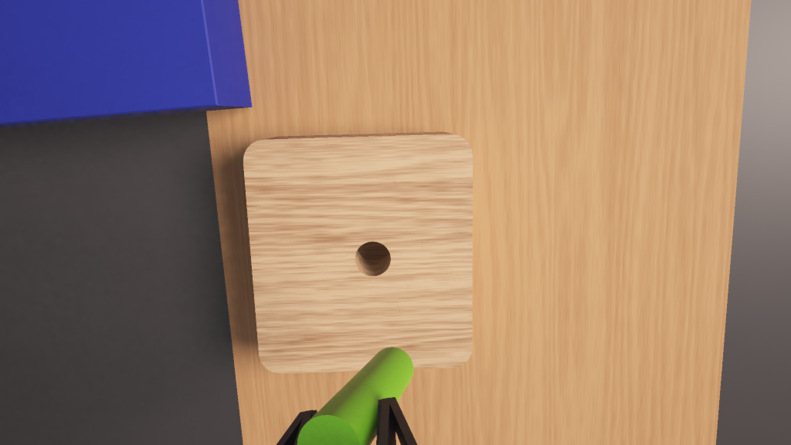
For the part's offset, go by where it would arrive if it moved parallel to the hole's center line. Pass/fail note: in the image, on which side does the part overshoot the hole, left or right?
Right
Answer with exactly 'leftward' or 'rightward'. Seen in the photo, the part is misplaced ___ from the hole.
rightward
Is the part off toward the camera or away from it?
away
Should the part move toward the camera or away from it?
toward
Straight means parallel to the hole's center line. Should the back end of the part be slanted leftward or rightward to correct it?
It should be slanted rightward.
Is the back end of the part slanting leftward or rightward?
It slants leftward.
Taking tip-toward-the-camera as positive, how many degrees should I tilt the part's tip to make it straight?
12 degrees
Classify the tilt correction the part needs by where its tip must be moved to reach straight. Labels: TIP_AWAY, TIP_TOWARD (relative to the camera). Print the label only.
TIP_TOWARD
